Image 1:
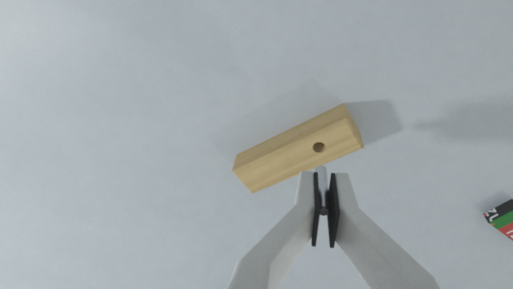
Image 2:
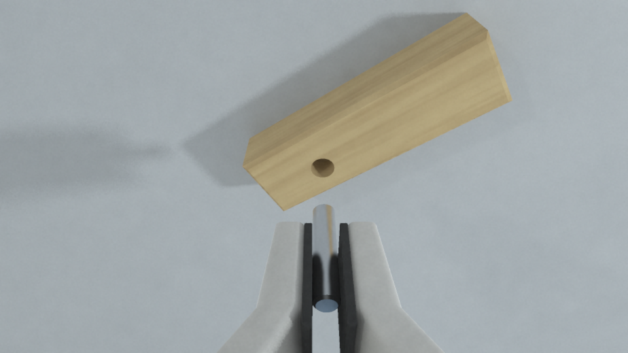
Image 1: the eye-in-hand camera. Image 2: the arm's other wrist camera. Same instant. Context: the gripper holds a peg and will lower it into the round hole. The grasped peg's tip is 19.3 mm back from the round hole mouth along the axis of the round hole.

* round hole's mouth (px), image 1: (319, 147)
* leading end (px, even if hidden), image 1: (320, 169)
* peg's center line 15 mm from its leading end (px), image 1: (322, 189)
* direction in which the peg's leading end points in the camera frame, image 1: [0.12, -0.58, 0.80]
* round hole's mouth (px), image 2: (322, 168)
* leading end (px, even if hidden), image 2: (323, 210)
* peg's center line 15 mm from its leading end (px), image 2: (325, 253)
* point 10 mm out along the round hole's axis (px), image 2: (323, 188)
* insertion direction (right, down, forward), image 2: [0.00, -0.60, 0.80]
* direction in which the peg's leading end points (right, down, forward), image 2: [0.00, -0.61, 0.80]
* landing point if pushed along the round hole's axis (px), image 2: (322, 168)
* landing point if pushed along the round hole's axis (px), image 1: (319, 147)
